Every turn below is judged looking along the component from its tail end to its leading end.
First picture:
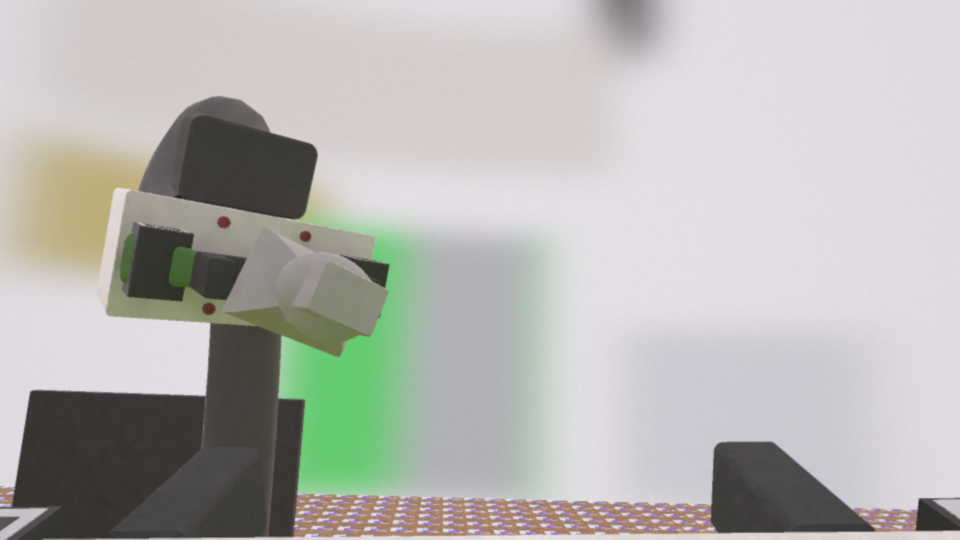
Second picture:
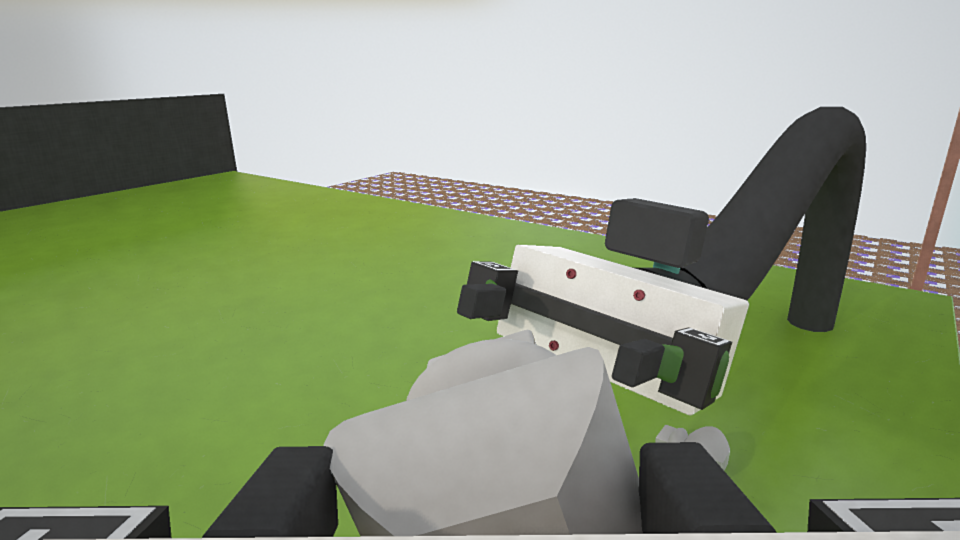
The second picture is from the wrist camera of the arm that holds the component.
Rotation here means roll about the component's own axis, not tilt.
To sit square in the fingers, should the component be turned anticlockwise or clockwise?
clockwise

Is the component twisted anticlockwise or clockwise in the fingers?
anticlockwise
